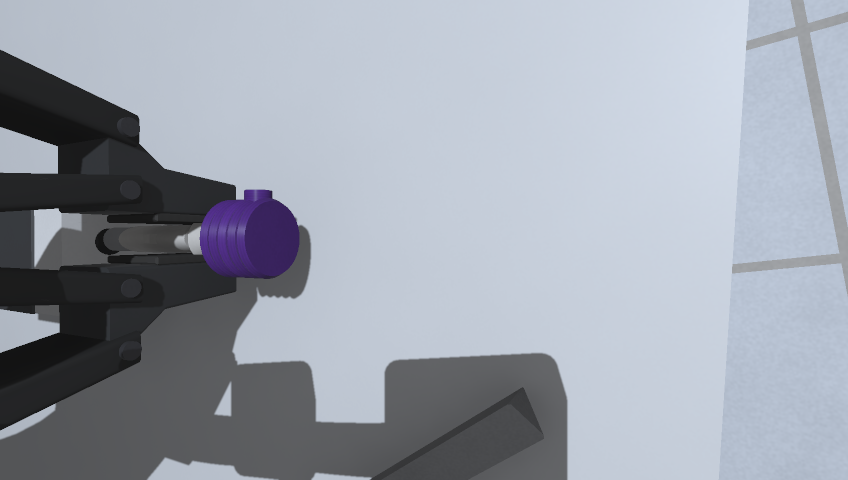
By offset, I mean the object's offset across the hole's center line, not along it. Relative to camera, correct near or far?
Near
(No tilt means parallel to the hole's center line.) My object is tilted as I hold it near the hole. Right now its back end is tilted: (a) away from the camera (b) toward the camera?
a
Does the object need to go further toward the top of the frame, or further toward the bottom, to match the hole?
Further toward the bottom
